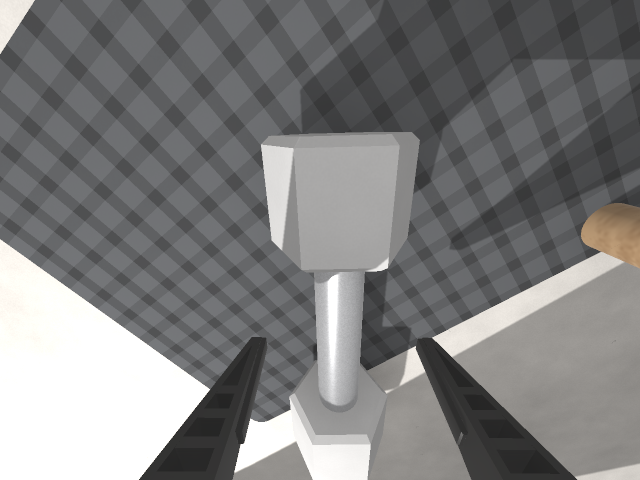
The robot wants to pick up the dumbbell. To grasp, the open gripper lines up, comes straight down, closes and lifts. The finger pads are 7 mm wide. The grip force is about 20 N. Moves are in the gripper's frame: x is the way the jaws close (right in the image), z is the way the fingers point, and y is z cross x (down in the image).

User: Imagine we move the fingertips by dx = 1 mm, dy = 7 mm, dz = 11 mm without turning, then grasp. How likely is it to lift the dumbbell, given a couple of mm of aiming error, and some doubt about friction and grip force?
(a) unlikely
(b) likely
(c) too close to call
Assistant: a

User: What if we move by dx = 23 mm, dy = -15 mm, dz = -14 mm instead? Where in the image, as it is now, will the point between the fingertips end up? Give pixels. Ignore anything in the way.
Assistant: [406, 341]
